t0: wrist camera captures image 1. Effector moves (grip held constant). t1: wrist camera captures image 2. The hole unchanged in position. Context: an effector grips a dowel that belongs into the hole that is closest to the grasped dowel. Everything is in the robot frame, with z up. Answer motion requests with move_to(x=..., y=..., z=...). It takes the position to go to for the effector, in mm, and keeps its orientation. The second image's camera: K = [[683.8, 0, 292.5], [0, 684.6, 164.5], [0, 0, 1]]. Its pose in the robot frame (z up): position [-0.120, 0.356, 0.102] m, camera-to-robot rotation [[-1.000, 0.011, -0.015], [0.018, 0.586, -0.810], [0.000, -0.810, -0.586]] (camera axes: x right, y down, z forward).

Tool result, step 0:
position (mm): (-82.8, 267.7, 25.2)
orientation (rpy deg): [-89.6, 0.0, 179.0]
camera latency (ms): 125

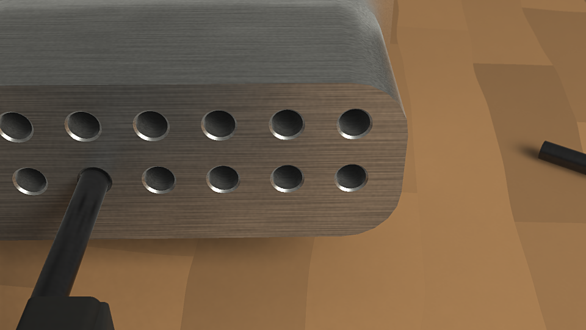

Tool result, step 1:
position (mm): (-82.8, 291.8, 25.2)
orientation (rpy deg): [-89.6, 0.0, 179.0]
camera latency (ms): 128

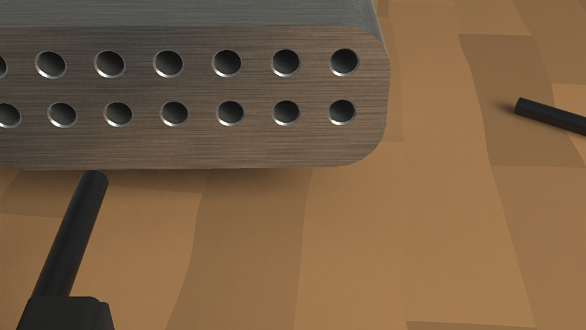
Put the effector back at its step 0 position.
move_to(x=-82.8, y=267.7, z=25.2)
